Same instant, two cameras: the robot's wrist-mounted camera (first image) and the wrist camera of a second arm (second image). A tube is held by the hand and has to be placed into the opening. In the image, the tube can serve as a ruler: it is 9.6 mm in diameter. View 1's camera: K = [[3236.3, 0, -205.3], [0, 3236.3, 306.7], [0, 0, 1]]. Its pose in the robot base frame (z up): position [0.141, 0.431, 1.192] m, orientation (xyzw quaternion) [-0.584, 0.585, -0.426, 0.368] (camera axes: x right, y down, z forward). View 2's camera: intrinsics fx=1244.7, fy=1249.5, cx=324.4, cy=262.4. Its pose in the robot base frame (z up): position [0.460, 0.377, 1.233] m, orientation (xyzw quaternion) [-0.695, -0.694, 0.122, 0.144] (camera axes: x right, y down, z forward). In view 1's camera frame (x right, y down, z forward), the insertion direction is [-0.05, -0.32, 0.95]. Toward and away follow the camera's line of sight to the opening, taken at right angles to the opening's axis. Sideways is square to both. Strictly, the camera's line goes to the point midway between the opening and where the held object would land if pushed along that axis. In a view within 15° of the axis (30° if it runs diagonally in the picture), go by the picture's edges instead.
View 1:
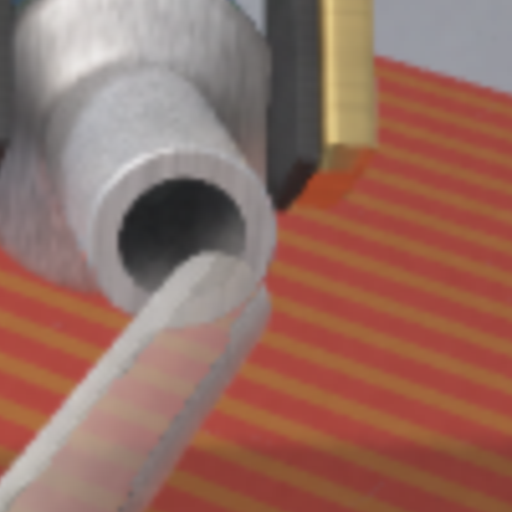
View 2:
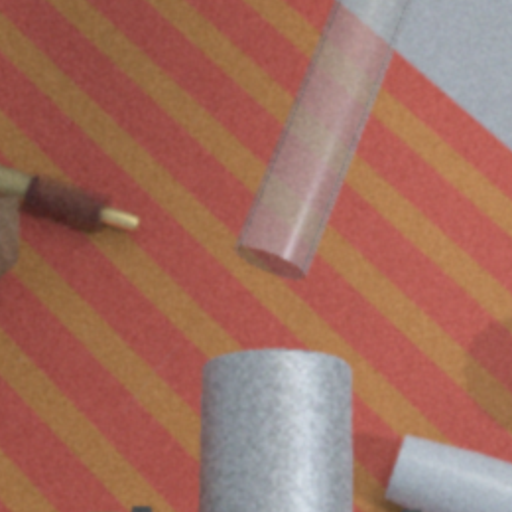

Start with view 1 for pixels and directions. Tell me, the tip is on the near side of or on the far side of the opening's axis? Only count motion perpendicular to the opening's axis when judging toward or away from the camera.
far side
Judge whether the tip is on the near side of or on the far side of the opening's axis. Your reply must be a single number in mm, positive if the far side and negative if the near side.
2
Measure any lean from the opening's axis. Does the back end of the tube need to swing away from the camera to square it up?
Yes
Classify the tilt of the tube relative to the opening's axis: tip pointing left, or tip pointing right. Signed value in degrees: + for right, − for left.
16
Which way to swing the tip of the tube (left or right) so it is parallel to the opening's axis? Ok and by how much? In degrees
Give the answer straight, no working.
16 degrees left
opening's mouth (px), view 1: x=182, y=239
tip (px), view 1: x=216, y=305
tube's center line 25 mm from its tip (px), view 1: x=160, y=381
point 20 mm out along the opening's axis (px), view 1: x=220, y=308
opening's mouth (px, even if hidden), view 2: x=276, y=366
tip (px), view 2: x=269, y=262
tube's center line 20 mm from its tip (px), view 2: x=325, y=121
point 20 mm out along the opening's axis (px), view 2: x=277, y=208
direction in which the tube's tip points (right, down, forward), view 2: [-0.35, 0.90, -0.27]
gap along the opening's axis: 14 mm
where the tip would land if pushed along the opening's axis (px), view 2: x=268, y=370
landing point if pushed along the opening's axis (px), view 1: x=190, y=259
